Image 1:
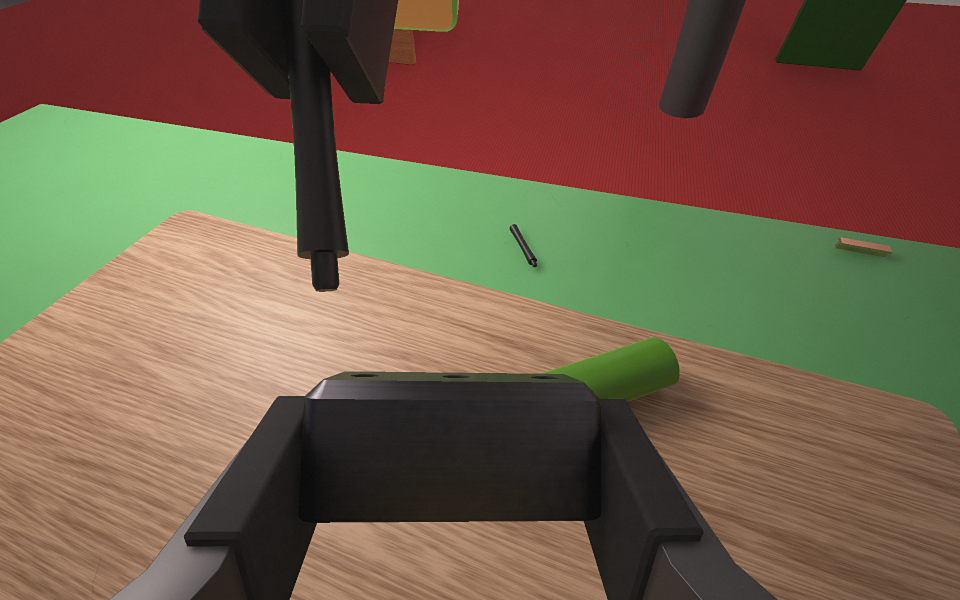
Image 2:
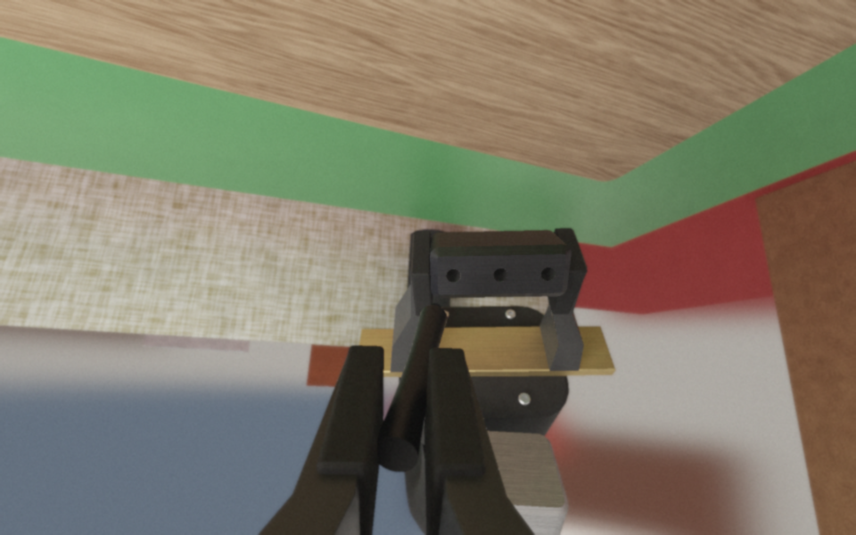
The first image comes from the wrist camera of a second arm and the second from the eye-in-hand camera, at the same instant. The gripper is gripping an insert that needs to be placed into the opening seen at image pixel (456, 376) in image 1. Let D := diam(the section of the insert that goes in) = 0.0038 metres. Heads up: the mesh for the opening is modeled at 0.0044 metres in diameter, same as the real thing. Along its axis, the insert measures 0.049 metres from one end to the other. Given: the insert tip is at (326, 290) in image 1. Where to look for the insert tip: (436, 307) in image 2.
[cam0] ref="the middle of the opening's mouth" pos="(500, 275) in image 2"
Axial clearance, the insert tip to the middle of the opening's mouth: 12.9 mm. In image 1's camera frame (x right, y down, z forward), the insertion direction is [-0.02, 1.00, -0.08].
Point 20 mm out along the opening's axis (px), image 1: (459, 252)
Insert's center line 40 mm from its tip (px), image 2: (407, 411)
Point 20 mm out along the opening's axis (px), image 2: (513, 305)
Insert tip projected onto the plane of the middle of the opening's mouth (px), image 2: (436, 288)
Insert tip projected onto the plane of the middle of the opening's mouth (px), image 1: (322, 378)
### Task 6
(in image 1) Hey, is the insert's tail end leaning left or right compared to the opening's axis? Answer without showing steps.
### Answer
Left
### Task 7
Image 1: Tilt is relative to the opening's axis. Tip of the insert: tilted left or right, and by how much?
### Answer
Right by 7°
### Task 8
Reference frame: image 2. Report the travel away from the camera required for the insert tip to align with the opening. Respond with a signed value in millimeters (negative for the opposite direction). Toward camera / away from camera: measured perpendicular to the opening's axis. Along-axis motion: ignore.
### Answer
-0.6
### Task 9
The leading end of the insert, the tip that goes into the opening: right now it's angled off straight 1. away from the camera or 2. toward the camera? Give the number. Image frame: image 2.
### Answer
1
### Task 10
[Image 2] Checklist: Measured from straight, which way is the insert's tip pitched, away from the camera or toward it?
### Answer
The tip is pitched 2° away from the camera.
